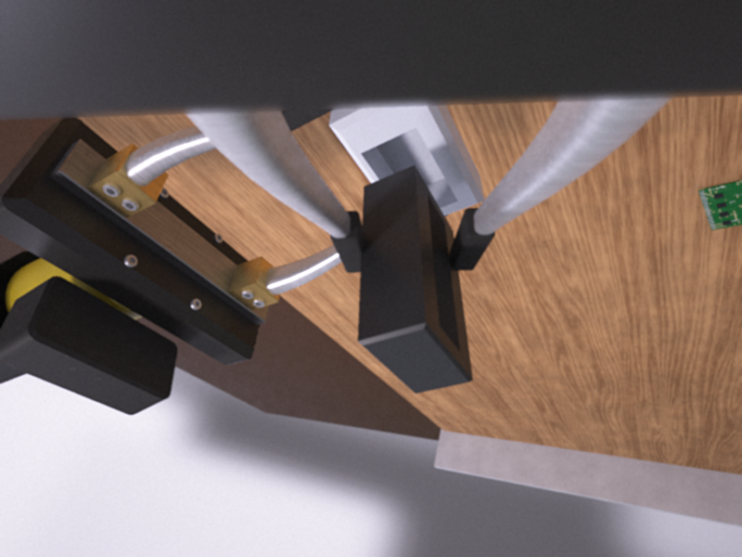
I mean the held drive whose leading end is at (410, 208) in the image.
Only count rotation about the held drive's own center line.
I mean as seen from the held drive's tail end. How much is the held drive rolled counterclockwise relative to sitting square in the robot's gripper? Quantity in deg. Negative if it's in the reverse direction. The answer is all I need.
26
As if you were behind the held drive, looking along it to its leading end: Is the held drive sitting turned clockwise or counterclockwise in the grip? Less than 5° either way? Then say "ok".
Counterclockwise
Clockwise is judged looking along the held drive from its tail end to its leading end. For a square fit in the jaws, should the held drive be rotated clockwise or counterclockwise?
Clockwise
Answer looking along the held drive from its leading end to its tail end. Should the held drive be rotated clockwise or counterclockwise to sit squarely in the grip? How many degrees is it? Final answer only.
Counterclockwise, 26°
